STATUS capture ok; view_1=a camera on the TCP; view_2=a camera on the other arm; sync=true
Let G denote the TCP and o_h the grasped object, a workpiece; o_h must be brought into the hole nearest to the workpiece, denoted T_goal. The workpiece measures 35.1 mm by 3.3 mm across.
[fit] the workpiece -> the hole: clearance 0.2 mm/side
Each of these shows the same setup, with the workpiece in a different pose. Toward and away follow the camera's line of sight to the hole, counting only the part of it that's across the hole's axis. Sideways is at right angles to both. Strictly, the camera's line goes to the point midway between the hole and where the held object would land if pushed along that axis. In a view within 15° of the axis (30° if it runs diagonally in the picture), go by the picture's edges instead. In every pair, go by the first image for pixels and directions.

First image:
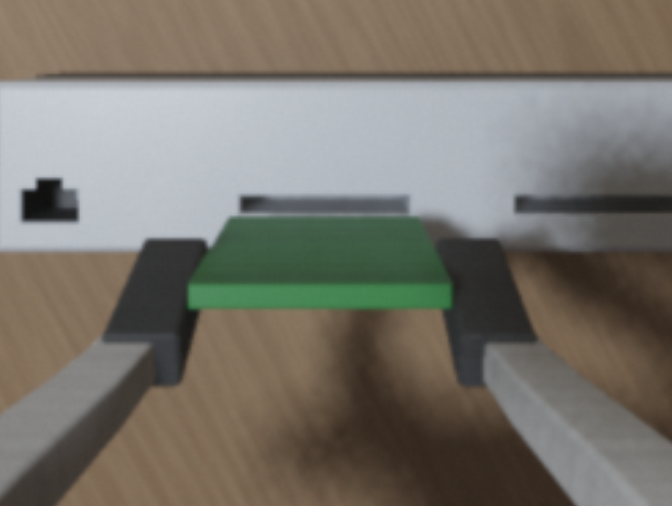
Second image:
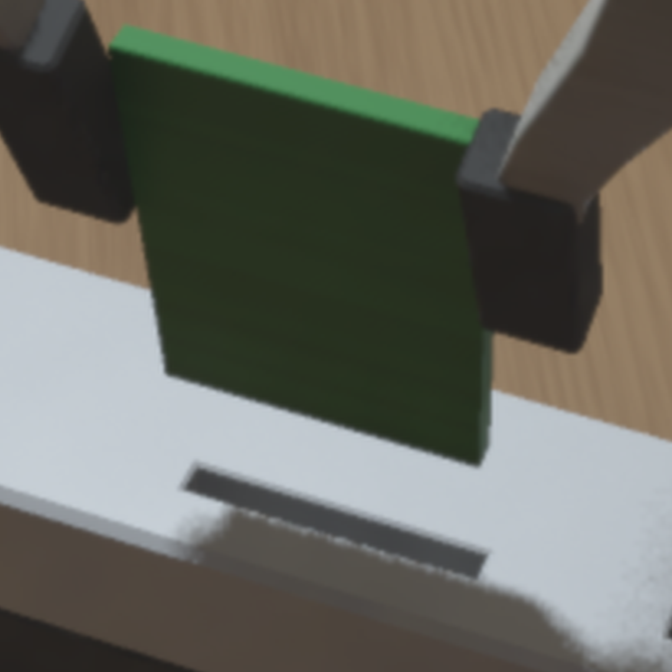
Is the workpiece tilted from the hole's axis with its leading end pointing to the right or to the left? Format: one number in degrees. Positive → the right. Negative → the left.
0.0

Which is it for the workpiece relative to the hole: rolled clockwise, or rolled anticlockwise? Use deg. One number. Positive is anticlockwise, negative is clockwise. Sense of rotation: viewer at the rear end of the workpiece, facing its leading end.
0.0

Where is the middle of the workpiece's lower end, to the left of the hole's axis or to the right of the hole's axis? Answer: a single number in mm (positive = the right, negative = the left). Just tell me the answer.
0

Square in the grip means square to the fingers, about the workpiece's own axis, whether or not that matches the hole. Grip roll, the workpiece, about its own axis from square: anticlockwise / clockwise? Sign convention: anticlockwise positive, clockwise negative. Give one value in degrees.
0.0

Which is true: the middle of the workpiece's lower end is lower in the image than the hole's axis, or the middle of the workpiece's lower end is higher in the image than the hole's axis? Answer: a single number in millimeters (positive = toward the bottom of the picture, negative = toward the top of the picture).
0

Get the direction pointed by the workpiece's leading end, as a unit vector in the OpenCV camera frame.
[0.00, -0.02, 1.00]

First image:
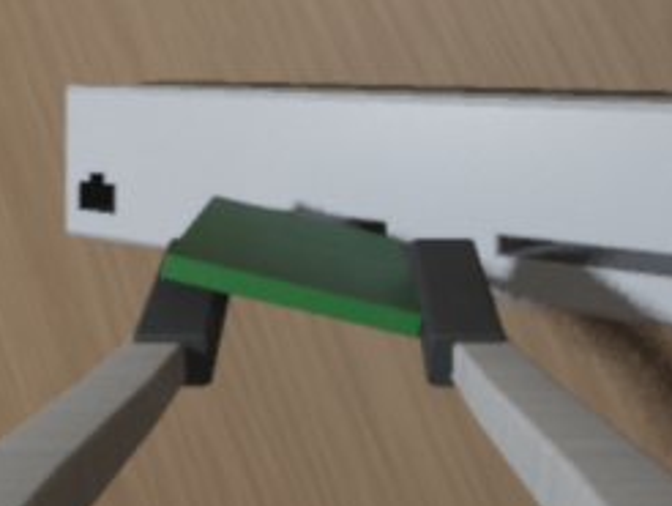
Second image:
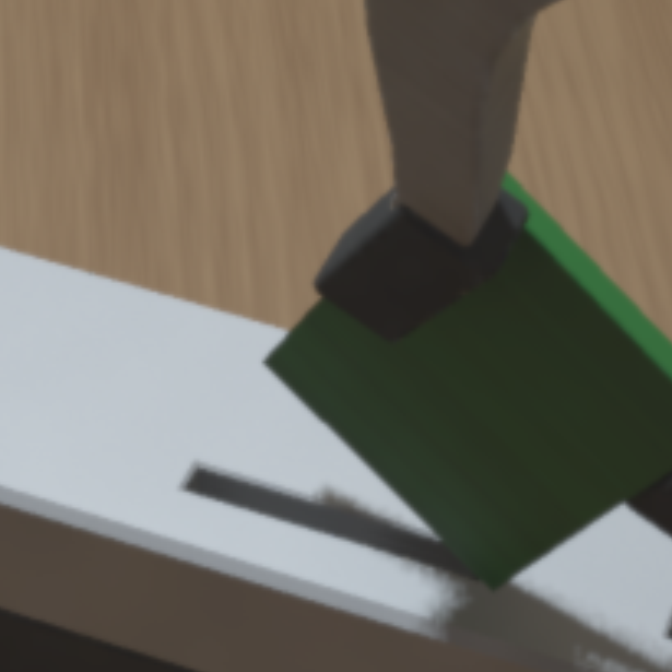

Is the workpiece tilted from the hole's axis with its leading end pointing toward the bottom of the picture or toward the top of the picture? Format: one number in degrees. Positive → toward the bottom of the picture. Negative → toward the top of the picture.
-11.0

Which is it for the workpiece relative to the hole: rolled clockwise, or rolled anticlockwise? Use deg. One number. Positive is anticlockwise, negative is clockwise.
-13.6

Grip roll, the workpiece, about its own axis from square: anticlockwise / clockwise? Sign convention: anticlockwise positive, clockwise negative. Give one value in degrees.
-13.6

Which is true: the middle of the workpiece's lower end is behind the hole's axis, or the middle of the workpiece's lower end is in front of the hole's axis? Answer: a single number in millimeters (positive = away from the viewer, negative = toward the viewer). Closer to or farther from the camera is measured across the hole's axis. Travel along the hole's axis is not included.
-6

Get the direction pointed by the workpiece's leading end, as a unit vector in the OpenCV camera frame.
[0.00, -0.02, 1.00]

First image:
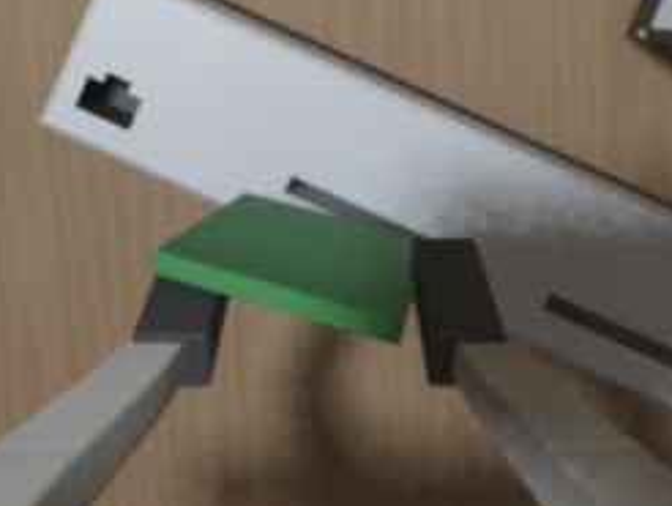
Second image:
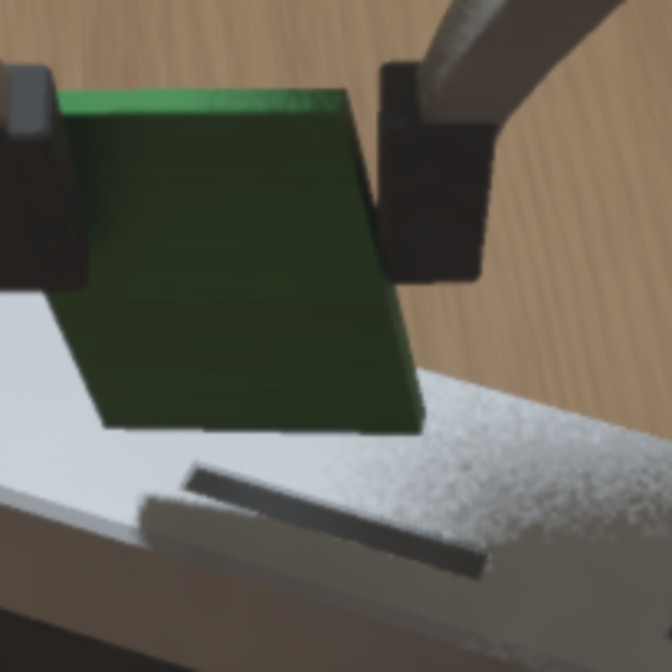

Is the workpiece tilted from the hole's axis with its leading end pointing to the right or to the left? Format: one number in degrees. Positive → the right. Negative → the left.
8.9

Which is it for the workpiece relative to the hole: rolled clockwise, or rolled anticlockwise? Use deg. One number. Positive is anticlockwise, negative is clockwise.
11.7

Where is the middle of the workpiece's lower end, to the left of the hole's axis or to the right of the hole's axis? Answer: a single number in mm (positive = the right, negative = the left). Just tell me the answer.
-7

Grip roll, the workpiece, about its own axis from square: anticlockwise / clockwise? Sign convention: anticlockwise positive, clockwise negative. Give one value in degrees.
-13.0

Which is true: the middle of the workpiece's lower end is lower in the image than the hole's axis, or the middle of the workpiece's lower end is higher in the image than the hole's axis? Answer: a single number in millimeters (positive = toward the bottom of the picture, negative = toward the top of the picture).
-3

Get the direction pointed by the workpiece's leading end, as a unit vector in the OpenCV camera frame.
[0.18, -0.03, 0.98]

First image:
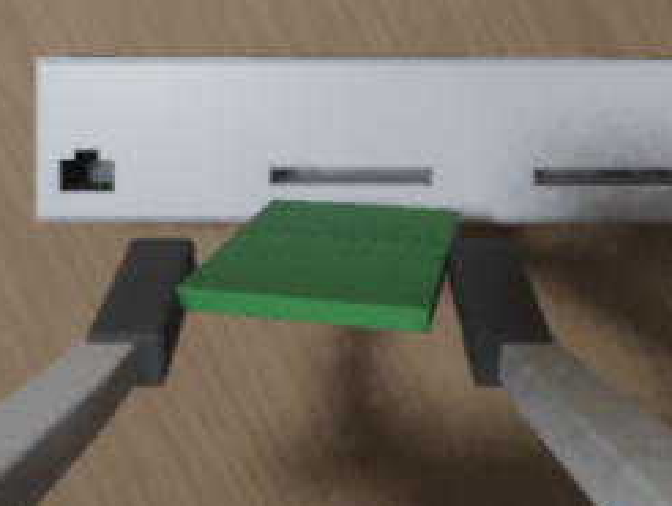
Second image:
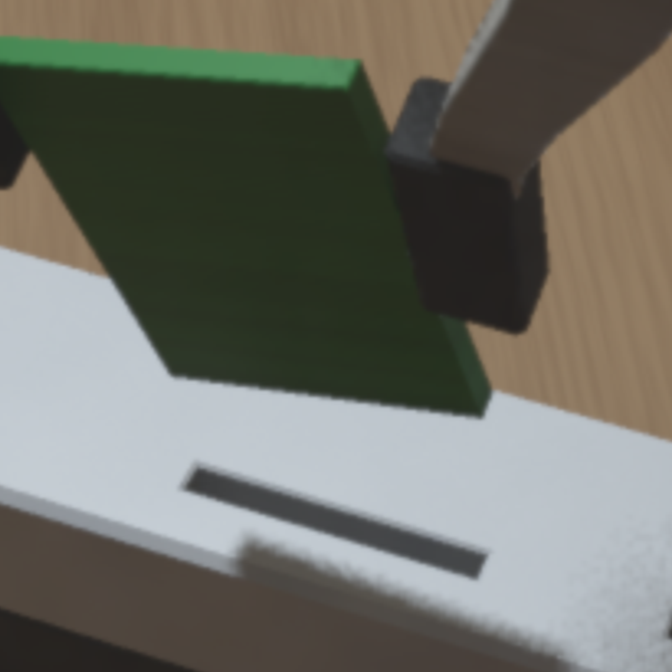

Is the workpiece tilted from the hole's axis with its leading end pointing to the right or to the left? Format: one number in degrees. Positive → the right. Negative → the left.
13.7

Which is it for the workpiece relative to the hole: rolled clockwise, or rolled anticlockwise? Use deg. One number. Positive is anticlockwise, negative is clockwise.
0.2

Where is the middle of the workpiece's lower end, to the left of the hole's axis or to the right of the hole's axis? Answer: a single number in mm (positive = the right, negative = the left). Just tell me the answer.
2

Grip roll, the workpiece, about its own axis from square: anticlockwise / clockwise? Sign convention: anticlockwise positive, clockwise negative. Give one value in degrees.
0.9

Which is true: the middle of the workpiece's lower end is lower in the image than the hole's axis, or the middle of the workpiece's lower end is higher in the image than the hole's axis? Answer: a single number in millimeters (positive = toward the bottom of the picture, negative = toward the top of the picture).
3

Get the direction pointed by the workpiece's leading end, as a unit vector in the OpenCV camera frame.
[0.24, -0.13, 0.96]

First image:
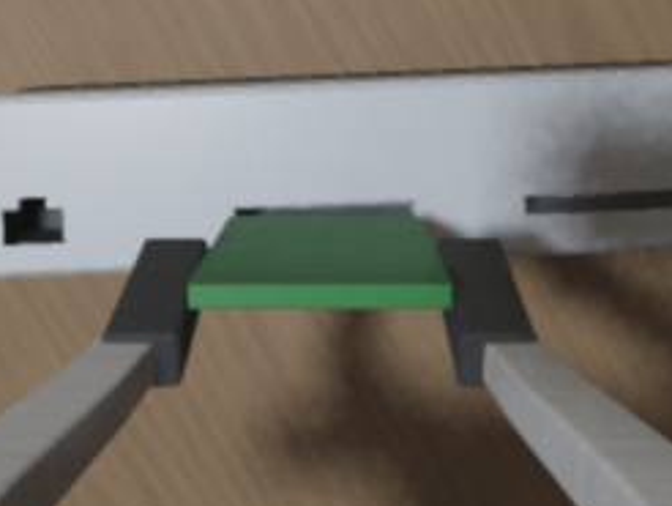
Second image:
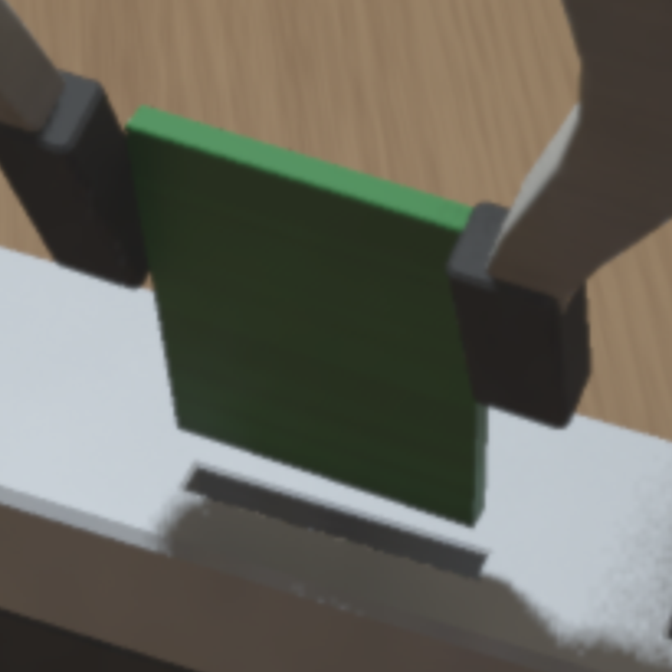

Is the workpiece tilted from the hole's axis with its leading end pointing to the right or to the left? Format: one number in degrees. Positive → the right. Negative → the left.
0.0

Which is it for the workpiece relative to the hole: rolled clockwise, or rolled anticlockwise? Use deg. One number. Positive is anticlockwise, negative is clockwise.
-2.4

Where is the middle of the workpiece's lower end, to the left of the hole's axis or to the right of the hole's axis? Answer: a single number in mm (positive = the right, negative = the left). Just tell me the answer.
0

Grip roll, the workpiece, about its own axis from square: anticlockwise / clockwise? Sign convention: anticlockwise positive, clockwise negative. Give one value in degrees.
0.0

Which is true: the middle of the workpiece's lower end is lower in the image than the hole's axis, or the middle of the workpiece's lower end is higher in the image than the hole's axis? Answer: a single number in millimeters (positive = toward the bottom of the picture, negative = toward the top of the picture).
0

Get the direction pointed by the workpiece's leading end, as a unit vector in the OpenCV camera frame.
[0.00, -0.02, 1.00]
